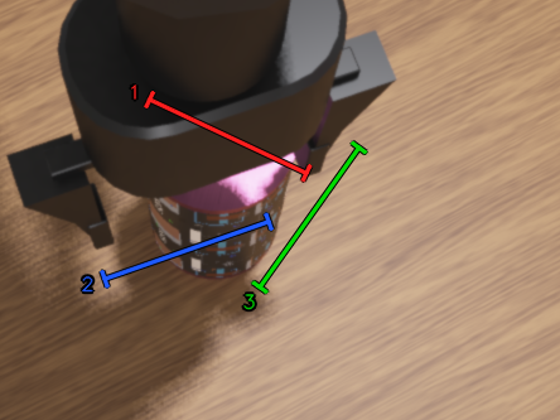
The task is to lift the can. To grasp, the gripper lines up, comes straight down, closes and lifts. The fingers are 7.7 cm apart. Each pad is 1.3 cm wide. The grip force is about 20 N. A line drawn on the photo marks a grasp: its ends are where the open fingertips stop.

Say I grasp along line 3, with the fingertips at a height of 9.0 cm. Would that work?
No.
